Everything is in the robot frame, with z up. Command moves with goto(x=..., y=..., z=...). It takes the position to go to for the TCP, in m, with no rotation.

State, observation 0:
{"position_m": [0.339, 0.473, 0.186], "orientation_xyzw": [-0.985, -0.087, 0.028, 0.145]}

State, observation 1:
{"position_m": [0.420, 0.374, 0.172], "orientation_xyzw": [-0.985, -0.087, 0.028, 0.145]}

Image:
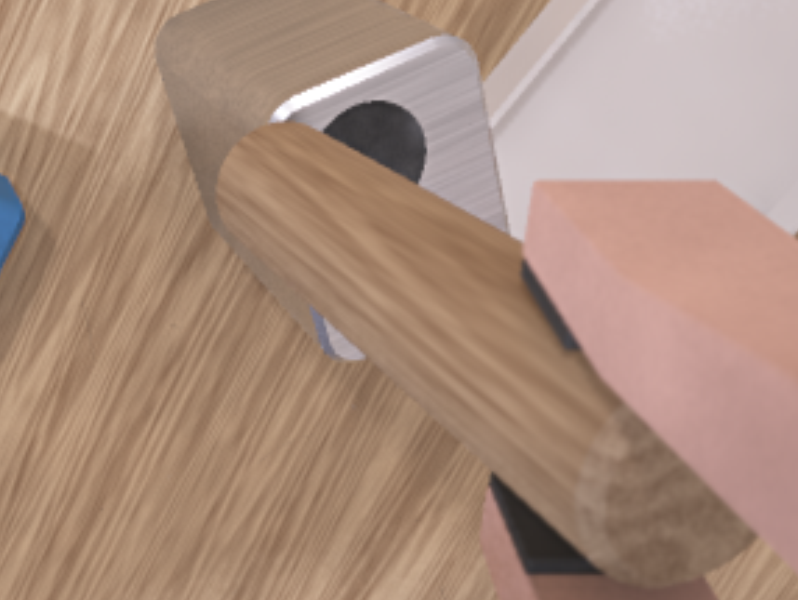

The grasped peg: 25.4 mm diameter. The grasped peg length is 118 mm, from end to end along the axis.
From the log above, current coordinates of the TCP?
[0.420, 0.374, 0.172]

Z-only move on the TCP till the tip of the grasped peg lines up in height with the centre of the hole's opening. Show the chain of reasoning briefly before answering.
Now at [0.420, 0.374, 0.172]
Move by [0.000, 0.000, -0.006]
x: 0.420 + 0.000 = 0.420
y: 0.374 + 0.000 = 0.374
z: 0.172 - 0.006 = 0.166
Answer: goto(x=0.420, y=0.374, z=0.166)

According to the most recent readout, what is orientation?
[-0.985, -0.087, 0.028, 0.145]
